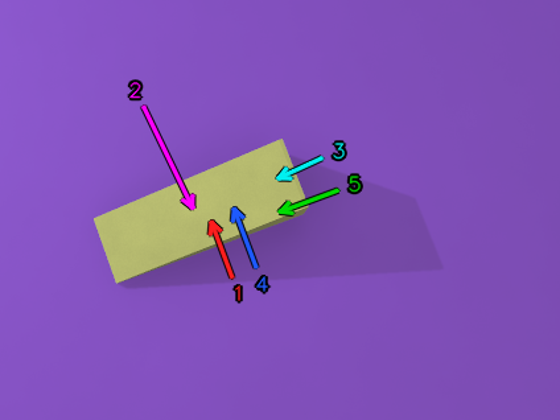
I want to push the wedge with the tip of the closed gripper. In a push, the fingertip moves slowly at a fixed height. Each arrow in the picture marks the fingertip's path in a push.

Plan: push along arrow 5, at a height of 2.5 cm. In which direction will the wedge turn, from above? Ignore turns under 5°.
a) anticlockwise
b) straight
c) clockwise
c
